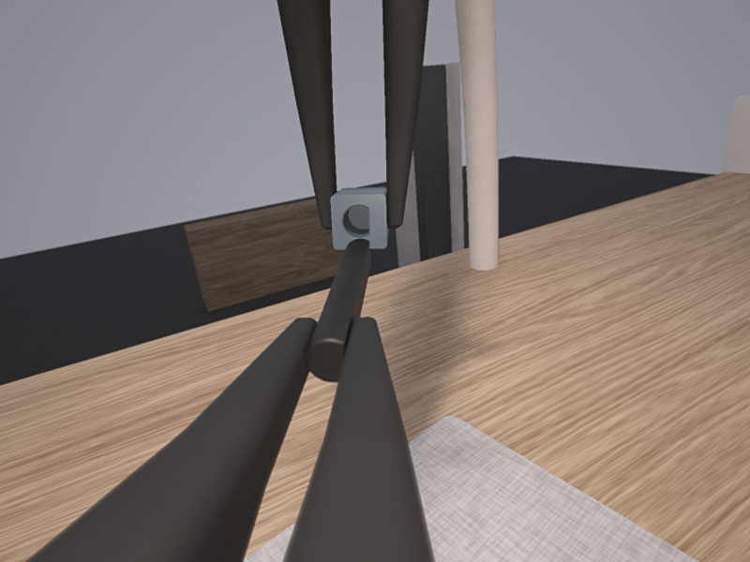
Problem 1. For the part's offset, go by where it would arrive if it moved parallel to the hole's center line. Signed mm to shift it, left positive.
1 mm

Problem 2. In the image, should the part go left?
Yes

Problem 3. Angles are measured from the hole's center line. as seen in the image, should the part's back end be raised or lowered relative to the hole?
it should be raised.

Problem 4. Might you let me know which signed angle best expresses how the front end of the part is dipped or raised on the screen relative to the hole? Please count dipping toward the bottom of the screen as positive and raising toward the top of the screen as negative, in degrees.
-7°

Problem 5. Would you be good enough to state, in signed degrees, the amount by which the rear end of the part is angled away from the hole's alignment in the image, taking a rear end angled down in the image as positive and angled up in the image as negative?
+7°

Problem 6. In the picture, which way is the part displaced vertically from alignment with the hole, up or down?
Down

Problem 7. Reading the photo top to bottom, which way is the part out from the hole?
Toward the bottom

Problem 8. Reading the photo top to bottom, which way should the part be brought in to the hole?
Toward the top
